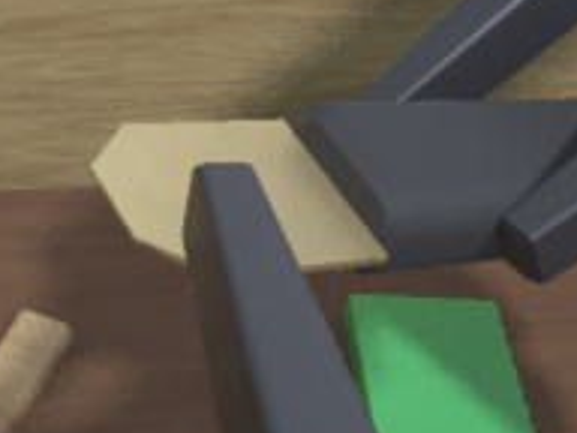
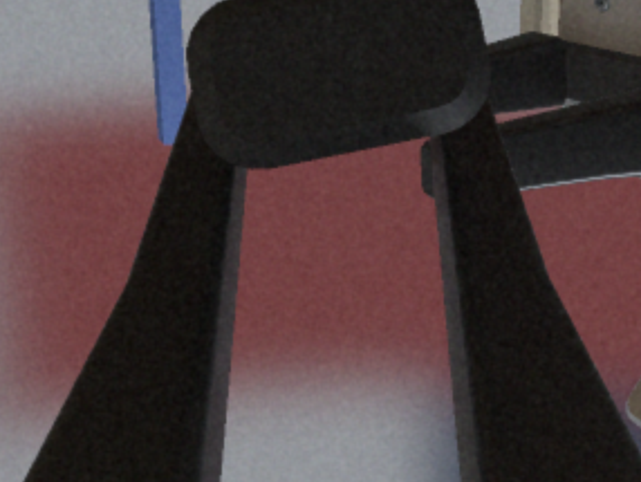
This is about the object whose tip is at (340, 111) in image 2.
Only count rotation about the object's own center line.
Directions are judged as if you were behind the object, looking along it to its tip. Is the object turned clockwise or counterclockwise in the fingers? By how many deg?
counterclockwise, 11 deg
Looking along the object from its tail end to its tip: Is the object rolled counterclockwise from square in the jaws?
yes
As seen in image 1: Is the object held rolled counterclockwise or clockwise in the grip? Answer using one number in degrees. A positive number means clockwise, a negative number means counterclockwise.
11
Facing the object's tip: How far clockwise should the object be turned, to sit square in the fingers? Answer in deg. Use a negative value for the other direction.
-11
